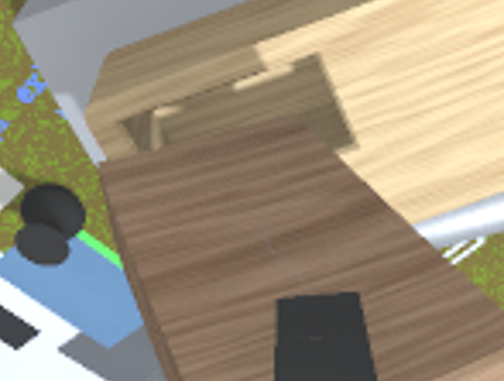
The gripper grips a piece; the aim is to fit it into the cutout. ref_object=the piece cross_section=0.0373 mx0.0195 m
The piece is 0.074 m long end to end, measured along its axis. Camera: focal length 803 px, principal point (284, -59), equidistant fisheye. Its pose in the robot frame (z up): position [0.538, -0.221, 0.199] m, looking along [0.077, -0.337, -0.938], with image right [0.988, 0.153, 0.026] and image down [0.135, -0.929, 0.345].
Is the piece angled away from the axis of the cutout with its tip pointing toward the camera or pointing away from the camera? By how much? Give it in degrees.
Away, 10.7°
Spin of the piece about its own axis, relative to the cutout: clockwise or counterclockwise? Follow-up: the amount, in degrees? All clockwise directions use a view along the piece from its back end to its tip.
Clockwise, 17.2°
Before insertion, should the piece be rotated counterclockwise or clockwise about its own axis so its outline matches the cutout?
Counterclockwise
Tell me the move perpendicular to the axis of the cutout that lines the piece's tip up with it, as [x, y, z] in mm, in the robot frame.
[5.4, 6.2, 0.0]
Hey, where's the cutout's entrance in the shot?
(238, 136)
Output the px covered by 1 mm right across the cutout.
5.3
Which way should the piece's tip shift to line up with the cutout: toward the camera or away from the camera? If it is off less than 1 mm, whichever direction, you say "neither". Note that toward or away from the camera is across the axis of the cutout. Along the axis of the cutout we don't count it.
Toward
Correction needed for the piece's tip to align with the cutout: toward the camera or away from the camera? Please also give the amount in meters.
Toward, 0.0059 m
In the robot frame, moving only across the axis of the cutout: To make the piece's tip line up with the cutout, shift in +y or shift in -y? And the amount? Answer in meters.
+y, 0.0062 m
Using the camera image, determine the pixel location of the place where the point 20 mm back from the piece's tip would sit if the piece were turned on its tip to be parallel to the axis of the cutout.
(196, 254)
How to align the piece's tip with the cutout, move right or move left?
Right
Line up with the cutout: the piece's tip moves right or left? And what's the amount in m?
Right, 0.0058 m
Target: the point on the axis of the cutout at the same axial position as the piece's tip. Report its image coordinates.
(237, 158)
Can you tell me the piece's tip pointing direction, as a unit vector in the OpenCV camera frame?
[-0.37, -0.18, 0.91]
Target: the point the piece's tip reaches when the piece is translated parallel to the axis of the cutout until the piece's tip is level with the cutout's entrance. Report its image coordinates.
(206, 159)
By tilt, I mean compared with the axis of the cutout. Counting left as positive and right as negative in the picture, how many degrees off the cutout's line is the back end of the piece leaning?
-19.2°
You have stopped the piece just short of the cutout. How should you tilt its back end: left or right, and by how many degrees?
Left, 19.2°
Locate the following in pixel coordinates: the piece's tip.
(203, 182)
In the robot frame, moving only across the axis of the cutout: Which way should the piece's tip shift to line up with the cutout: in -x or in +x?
+x
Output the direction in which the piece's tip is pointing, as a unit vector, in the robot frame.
[-0.32, -0.19, -0.93]
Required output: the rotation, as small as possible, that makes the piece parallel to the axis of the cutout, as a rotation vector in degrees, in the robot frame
[11, -19, 0]
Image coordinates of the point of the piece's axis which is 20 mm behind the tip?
(238, 236)
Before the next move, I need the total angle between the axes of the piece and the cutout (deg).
21.9°
